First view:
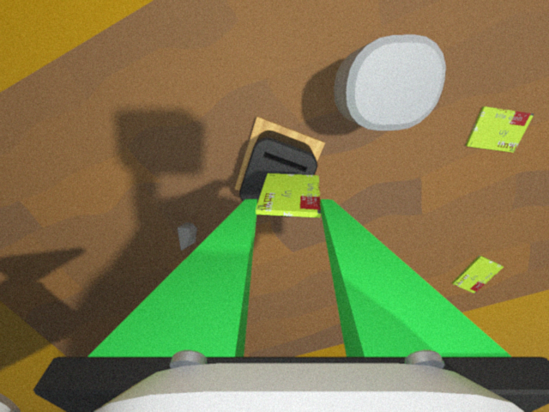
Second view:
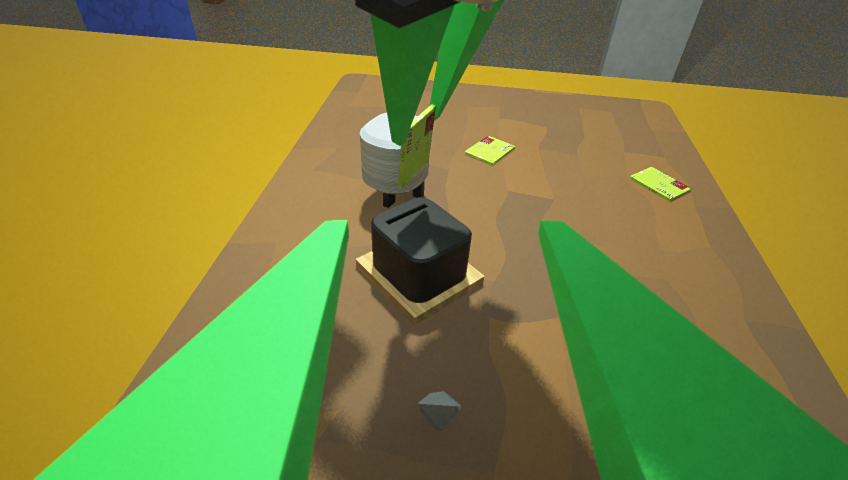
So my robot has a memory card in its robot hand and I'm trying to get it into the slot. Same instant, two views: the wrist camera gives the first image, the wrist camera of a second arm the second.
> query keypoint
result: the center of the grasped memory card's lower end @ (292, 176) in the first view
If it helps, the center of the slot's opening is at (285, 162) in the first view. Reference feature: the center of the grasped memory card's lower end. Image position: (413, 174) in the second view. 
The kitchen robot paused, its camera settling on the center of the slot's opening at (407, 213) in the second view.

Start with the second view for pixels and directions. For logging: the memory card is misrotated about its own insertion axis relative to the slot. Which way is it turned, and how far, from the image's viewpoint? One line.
counterclockwise 20.1 degrees
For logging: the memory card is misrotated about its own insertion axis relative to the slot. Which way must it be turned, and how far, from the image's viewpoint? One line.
clockwise 20.1 degrees
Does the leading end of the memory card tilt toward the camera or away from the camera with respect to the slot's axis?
away
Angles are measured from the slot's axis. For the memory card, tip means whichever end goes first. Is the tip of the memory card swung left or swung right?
It's swung left.
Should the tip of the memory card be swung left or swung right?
It should be swung right.
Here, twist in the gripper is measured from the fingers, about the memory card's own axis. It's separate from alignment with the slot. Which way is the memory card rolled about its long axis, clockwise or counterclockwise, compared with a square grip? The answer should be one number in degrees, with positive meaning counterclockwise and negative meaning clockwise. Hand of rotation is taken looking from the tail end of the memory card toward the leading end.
+0.5
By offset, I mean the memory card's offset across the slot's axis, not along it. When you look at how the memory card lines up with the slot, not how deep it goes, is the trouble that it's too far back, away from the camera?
Yes
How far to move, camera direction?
2 mm toward the camera.
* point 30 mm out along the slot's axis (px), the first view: (286, 180)
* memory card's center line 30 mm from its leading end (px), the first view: (288, 210)
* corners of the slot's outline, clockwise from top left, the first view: (265, 152), (306, 167), (305, 171), (263, 156)
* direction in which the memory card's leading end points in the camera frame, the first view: [0.11, -0.54, 0.83]
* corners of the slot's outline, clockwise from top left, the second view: (385, 221), (424, 203), (427, 206), (388, 224)
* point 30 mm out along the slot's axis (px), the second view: (408, 161)
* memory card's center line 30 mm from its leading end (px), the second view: (419, 121)
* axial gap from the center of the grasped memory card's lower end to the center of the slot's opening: 21 mm
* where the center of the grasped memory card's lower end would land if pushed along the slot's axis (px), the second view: (412, 211)
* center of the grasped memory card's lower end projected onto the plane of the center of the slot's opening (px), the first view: (291, 164)
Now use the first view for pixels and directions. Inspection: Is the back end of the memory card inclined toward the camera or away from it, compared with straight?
The back end is inclined 6.6° away from the camera.
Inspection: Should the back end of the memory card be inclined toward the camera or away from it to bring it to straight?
The back end should be inclined 6.6° toward the camera.
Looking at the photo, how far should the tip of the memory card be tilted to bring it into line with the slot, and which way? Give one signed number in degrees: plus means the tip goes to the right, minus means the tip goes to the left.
-6.3°
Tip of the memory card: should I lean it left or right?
Left.
